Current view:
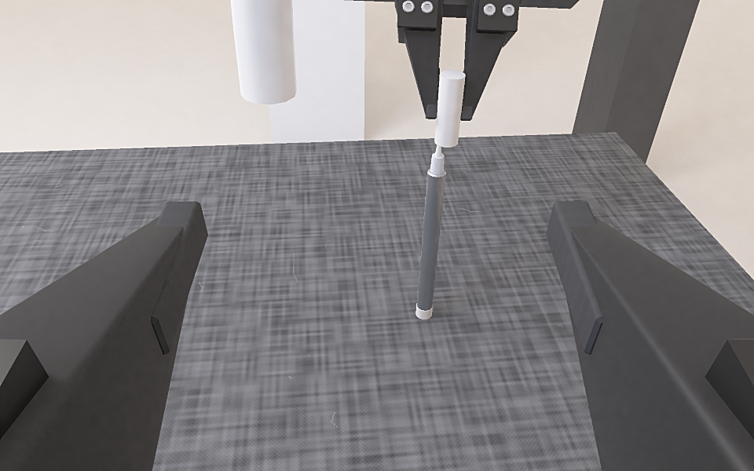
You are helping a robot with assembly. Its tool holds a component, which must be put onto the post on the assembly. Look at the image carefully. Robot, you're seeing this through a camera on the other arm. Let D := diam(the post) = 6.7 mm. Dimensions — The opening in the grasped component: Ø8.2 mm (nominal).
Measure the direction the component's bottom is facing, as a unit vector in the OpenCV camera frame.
[-0.02, 0.80, 0.60]

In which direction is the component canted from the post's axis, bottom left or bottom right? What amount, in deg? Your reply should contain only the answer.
0°

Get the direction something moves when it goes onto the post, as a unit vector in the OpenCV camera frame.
[-0.02, 0.80, 0.60]

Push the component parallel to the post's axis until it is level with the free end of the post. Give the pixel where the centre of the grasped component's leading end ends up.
[445, 146]

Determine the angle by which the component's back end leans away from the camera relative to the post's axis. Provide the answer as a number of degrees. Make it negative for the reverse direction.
0

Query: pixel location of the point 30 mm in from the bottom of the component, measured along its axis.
[452, 82]

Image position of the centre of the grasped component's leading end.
[446, 142]

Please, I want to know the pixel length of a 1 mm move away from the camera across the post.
1.0

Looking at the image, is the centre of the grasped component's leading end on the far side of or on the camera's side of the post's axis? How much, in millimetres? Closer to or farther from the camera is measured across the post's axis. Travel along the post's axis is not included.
Camera's side, 1.2 mm

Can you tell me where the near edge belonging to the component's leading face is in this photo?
[445, 147]

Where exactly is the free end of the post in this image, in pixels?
[439, 145]

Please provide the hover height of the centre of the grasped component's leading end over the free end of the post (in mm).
2.3 mm
